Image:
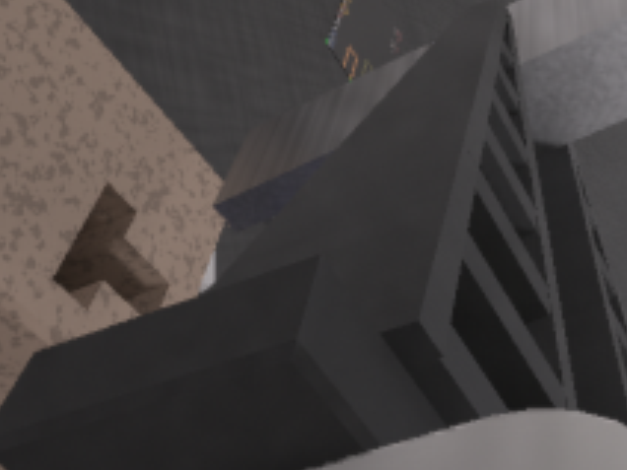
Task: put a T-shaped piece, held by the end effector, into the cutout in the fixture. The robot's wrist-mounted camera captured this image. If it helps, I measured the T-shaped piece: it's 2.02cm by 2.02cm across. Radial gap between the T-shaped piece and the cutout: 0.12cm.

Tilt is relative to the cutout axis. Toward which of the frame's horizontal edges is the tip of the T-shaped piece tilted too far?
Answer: Toward the bottom edge
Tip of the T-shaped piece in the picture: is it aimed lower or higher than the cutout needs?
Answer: lower
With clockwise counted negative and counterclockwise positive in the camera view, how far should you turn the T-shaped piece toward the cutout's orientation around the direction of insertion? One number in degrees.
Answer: +3.9°
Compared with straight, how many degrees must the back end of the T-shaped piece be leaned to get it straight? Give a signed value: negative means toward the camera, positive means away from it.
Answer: +2.9°
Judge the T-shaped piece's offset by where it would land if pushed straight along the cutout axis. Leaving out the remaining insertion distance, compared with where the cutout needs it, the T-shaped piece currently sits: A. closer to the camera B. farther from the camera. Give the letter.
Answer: B
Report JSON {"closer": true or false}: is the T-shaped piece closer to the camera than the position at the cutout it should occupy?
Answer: {"closer": false}
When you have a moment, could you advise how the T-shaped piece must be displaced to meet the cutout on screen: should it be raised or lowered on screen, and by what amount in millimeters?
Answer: Lowered, 1.1 mm
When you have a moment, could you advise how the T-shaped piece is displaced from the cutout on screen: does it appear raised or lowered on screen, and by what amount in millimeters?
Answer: Raised, 1.1 mm
